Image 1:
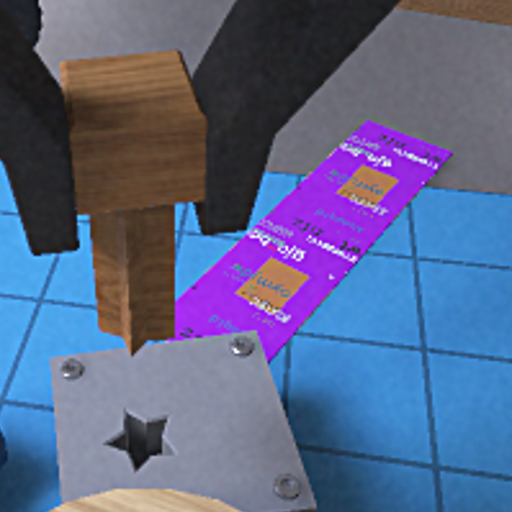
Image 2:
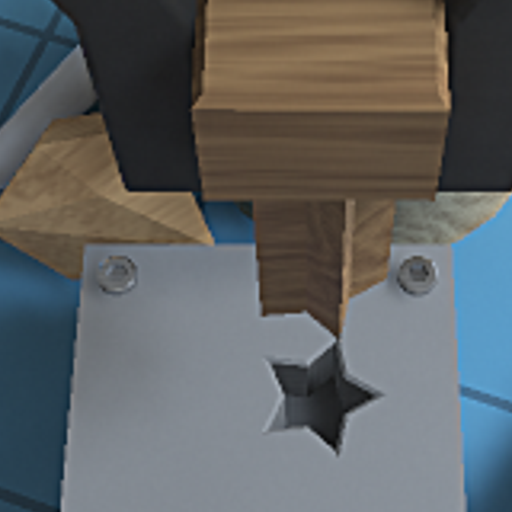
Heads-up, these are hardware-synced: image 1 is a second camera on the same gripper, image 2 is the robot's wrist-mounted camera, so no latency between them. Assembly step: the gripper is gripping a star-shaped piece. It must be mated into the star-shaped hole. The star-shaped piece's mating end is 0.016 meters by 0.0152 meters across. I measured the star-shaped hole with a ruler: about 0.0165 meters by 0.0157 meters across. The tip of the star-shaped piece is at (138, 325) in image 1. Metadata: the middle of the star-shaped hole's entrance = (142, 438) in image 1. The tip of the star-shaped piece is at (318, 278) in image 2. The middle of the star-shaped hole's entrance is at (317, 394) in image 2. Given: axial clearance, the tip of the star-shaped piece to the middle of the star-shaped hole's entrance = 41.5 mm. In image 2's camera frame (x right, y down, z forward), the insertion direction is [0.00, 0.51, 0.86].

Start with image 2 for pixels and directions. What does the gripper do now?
It's lined up and straight, so guide it straight in.

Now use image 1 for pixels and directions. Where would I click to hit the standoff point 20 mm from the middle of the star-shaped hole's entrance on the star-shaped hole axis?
(140, 387)

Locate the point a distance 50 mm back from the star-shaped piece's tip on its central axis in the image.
(130, 132)

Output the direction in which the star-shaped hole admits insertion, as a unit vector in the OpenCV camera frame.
[0.03, 0.77, 0.63]

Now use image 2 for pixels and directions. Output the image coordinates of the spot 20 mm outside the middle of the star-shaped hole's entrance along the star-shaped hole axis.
(317, 344)

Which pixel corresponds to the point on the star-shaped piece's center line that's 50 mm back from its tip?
(319, 56)

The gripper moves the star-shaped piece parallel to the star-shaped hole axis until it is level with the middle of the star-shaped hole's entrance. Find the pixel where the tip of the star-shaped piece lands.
(317, 393)

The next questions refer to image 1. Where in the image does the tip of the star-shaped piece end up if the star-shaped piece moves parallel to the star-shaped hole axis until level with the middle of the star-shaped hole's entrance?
(142, 438)
